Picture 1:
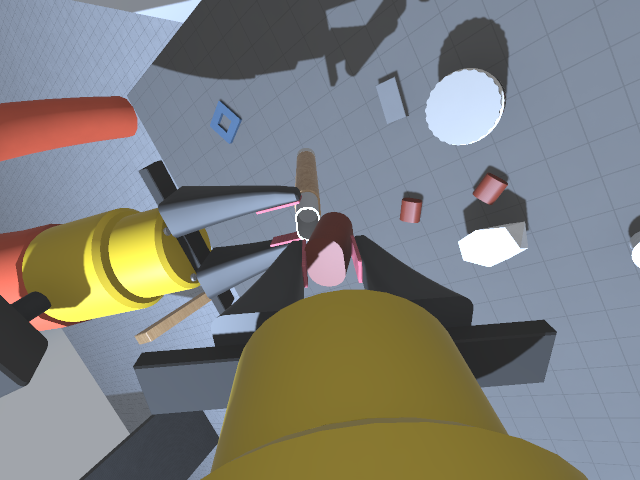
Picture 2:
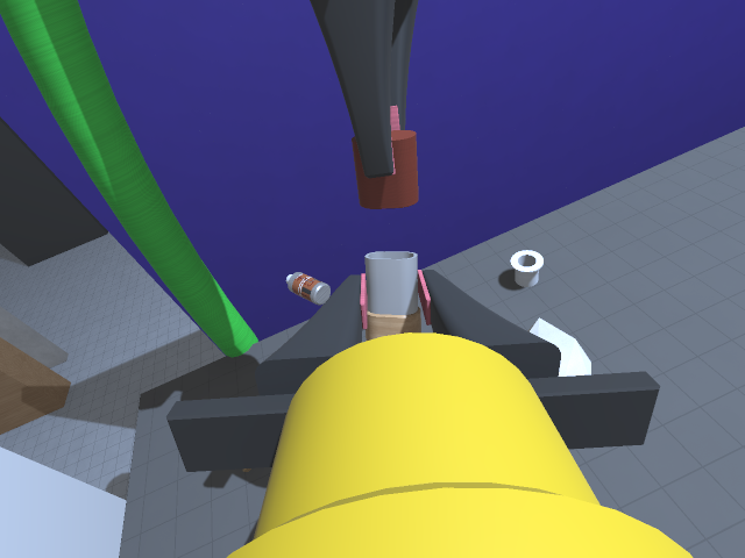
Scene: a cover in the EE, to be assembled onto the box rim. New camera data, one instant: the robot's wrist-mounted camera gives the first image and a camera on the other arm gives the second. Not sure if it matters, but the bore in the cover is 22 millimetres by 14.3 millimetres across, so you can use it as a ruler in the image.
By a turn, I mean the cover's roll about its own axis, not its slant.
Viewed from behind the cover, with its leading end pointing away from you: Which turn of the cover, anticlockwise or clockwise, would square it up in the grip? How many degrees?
clockwise, 4.4°
